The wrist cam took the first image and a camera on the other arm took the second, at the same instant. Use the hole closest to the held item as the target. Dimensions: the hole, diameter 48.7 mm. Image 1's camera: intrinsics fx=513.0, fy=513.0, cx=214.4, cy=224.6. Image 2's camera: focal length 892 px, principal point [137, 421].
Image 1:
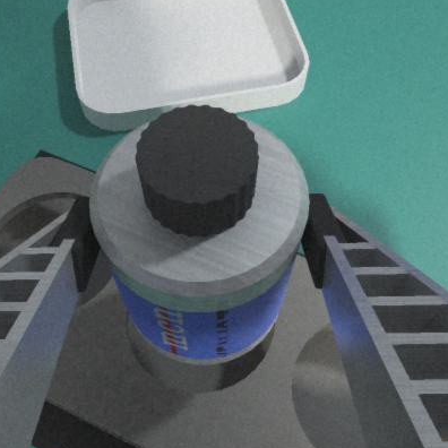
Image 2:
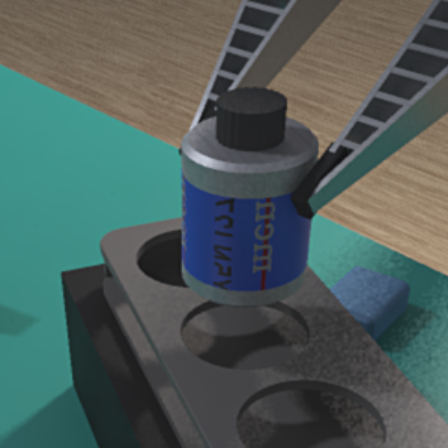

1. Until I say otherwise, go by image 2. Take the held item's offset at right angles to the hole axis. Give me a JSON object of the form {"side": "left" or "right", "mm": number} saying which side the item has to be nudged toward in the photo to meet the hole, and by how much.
{"side": "right", "mm": 1.3}
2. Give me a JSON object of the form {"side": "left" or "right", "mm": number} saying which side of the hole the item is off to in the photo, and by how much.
{"side": "left", "mm": 1.3}
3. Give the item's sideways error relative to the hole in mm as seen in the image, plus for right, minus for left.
-1.3 mm
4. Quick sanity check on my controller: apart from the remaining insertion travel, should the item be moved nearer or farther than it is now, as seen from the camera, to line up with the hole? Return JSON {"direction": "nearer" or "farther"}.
{"direction": "nearer"}
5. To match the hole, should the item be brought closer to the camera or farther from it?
Closer
